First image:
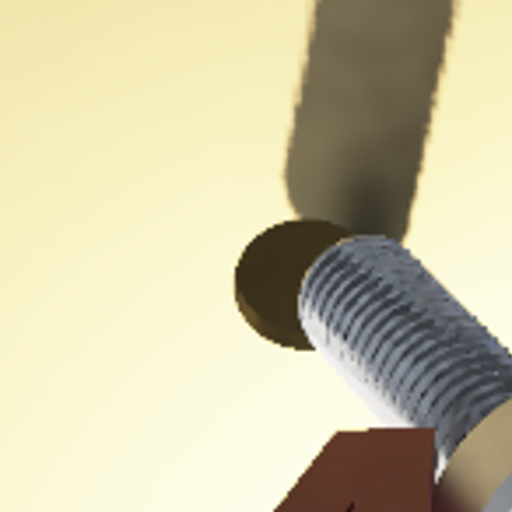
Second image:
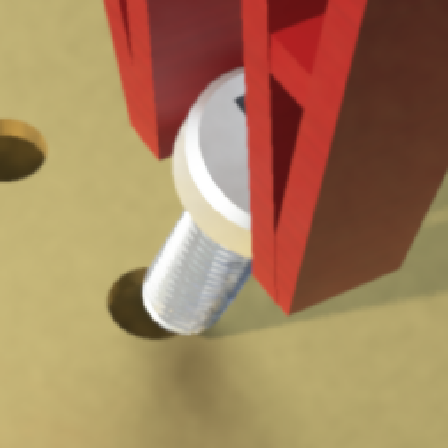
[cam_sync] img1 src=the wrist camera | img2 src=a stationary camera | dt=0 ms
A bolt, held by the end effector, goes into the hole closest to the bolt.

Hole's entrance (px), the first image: (305, 284)
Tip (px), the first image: (357, 294)
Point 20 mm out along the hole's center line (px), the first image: (301, 447)
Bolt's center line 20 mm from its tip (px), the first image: (494, 441)
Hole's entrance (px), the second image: (153, 302)
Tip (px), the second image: (183, 295)
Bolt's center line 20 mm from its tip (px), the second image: (237, 213)
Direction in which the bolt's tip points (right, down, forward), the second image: [-0.14, 0.46, 0.88]
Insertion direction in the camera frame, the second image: [0.02, 0.72, 0.70]
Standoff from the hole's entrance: 4 mm
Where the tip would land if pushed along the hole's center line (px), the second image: (181, 322)
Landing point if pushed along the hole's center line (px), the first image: (357, 265)
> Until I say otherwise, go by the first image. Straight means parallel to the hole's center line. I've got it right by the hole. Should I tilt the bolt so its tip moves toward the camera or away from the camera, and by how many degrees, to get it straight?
Tip toward the camera, 2°
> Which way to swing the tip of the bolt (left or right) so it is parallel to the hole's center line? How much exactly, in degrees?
Right, 21°
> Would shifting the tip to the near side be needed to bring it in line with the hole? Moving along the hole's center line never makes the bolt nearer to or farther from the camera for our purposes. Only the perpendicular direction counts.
No
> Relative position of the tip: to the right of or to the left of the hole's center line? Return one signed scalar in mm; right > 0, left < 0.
3
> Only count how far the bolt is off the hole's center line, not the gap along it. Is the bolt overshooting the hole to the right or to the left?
right
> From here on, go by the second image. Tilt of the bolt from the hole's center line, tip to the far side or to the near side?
Far side
